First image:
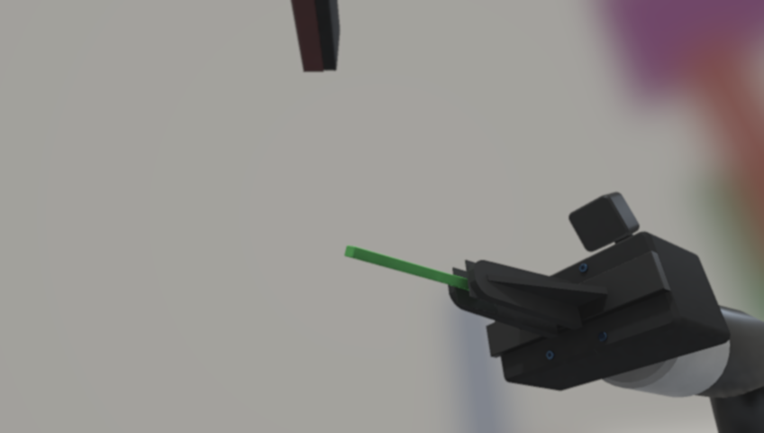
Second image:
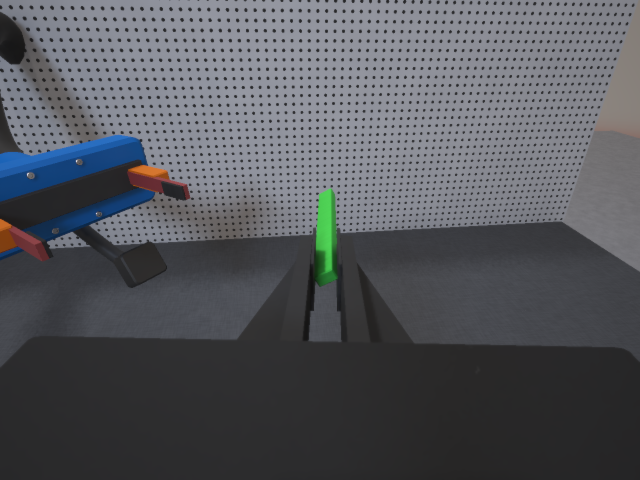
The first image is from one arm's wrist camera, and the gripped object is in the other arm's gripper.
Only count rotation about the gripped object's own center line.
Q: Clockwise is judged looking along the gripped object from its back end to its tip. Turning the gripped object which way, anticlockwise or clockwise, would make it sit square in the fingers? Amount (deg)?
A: clockwise, 30°
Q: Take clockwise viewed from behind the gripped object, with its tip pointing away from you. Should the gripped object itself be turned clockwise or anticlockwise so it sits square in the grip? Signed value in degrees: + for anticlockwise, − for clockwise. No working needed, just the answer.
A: -30
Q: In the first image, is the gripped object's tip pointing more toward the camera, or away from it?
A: toward
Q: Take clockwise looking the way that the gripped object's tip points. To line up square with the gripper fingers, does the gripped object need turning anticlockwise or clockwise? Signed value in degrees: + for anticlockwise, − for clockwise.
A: -30
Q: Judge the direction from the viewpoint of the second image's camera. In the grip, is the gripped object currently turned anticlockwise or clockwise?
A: anticlockwise
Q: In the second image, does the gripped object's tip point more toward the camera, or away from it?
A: away
